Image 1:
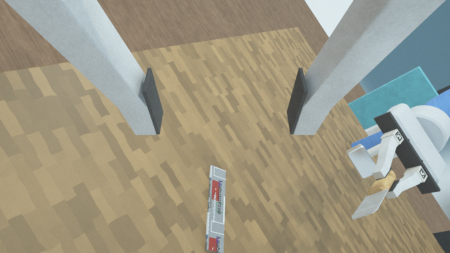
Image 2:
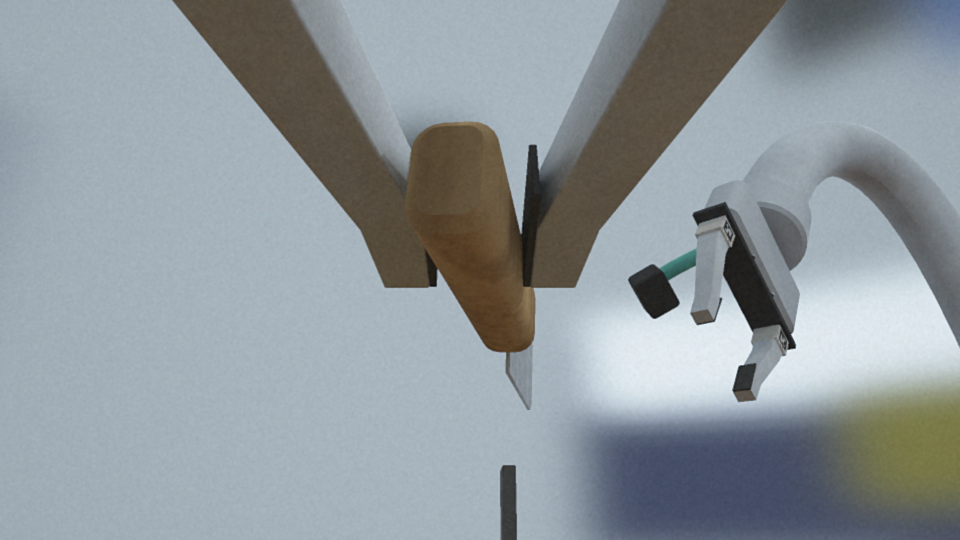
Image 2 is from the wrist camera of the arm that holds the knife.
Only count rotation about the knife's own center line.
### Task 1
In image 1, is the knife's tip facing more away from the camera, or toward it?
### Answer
Toward

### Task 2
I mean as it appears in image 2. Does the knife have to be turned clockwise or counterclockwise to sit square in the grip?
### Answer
Counterclockwise

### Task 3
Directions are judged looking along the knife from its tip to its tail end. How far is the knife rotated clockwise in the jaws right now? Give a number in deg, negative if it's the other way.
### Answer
-3

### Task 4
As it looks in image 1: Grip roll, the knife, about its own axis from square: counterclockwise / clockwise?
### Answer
Counterclockwise
